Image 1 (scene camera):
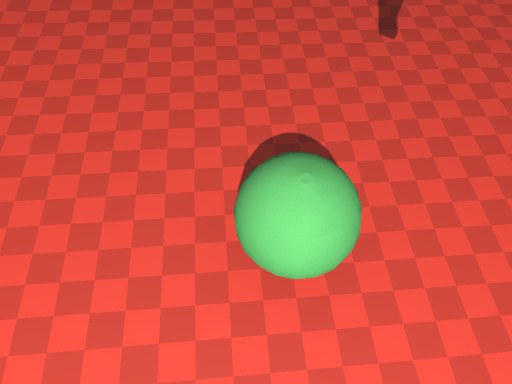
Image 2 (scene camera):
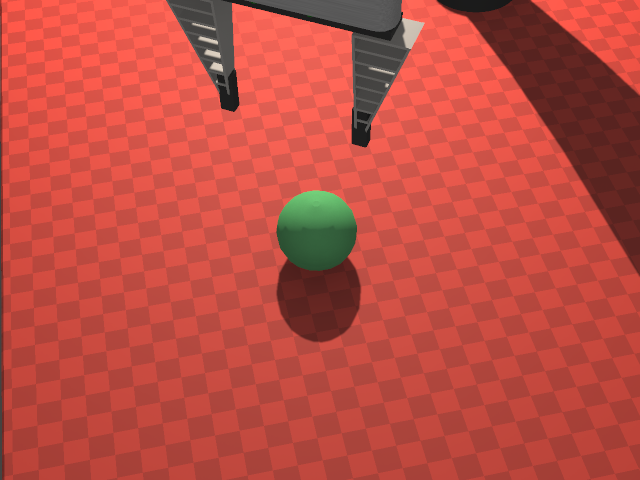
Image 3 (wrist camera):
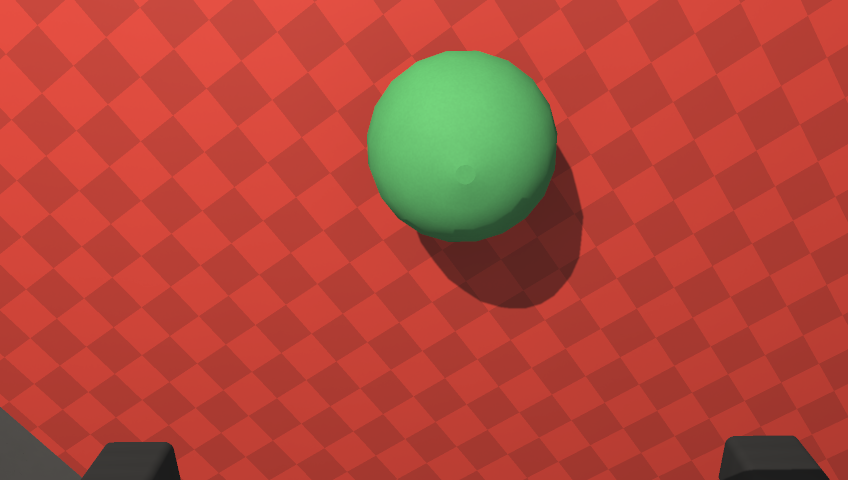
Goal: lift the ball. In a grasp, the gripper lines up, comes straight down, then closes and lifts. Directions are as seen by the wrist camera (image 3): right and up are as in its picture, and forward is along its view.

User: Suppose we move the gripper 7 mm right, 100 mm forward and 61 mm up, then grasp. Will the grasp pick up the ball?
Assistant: Yes
